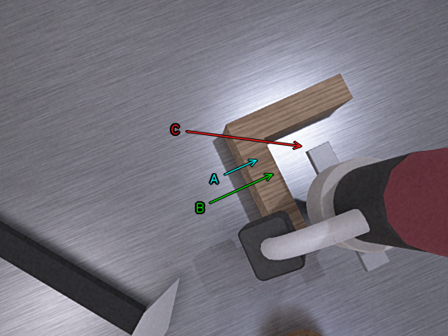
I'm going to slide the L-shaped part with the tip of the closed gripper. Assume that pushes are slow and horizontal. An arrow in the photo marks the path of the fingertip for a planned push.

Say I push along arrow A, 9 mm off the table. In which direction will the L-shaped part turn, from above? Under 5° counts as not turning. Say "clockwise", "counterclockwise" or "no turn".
no turn

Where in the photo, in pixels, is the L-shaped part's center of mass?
[277, 148]

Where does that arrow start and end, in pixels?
From [224, 174] to [256, 160]
